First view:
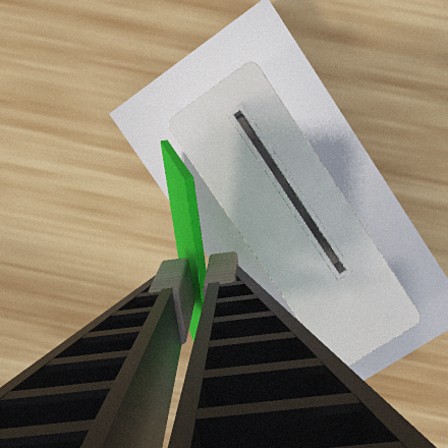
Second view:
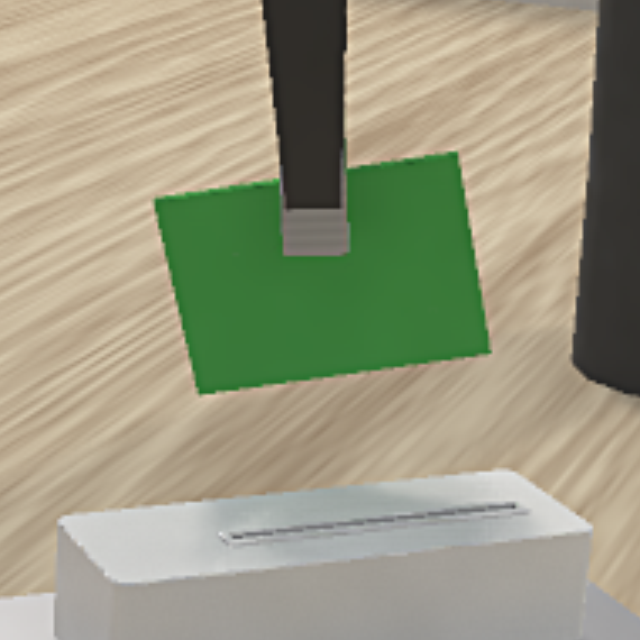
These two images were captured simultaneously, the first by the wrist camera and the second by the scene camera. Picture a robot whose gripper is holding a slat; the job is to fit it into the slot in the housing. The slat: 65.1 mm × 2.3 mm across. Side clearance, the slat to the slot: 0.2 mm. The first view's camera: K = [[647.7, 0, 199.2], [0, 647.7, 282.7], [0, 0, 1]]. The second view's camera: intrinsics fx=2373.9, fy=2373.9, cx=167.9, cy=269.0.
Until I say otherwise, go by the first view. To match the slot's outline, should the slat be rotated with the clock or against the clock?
against

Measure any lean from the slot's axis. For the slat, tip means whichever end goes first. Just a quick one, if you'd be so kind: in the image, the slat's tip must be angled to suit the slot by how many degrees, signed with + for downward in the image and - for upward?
+11°

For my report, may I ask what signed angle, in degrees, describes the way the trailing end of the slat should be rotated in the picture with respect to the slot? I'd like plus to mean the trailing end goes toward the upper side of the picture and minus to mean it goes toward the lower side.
+11°

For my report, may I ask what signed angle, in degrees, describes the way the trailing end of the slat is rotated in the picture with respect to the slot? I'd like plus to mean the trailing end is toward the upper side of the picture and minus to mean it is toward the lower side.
-11°

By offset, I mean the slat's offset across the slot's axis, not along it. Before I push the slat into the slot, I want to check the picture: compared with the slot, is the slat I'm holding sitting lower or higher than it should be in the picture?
lower

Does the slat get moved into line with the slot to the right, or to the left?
right

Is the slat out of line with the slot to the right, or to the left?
left

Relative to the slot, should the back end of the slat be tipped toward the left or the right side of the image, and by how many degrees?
Toward the left side, 14 degrees

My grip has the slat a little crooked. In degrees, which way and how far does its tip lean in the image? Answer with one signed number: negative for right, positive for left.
14°

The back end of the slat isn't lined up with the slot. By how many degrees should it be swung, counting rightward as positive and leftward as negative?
-14°
